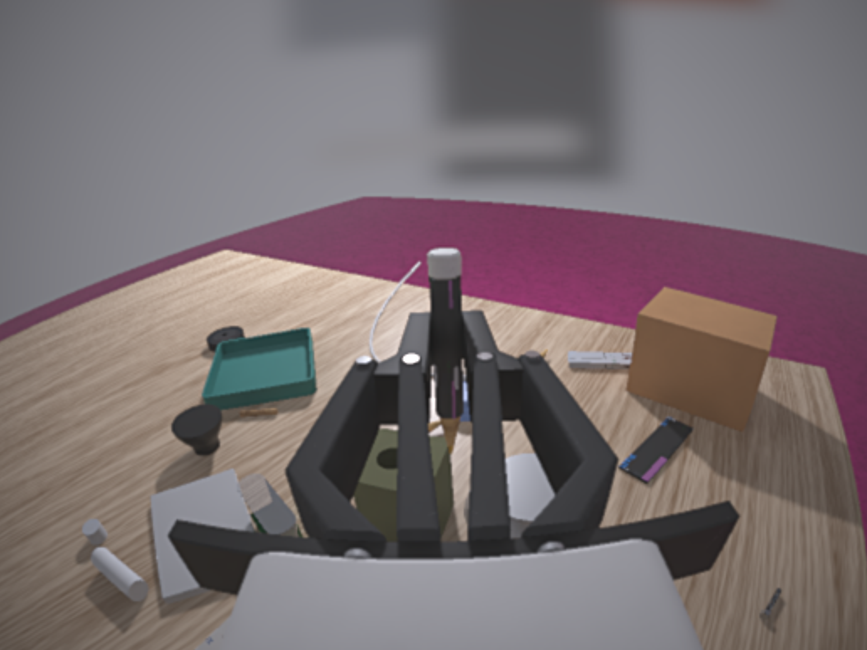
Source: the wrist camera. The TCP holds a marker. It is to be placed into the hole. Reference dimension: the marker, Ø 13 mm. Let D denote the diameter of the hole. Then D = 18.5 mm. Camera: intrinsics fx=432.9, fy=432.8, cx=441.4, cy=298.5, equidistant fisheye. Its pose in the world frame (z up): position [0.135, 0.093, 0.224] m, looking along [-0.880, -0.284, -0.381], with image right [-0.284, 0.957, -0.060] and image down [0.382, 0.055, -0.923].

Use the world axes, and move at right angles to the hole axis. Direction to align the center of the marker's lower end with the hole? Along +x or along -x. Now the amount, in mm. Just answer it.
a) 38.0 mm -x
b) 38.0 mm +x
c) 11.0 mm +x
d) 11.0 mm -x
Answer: d
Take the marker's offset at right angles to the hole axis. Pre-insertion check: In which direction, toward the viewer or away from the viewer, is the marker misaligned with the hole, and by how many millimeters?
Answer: Toward the viewer, 25.5 mm
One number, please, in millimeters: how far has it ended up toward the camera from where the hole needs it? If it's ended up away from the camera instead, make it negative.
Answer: +25.5 mm
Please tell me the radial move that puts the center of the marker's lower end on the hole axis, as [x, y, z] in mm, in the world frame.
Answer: [-11.0, -38.3, 0.0]
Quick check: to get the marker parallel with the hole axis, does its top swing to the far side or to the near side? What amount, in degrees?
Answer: 3° to the near side
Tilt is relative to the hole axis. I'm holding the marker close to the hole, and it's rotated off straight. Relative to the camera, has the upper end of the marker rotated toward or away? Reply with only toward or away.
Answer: away
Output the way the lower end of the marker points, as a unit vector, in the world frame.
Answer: [0.06, -0.01, -1.00]
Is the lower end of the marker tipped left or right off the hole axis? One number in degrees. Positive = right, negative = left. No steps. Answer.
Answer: -2
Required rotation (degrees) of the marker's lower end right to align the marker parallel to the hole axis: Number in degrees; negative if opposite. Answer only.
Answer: 2
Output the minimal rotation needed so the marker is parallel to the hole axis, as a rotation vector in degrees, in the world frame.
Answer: [0, 3, 0]
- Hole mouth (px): (392, 458)
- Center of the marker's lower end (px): (451, 453)
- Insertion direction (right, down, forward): [0.06, 0.92, 0.38]
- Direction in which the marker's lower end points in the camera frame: [0.04, 0.94, 0.33]
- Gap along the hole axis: 22.0 mm
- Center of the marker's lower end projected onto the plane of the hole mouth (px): (453, 483)
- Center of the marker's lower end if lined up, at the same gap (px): (387, 428)
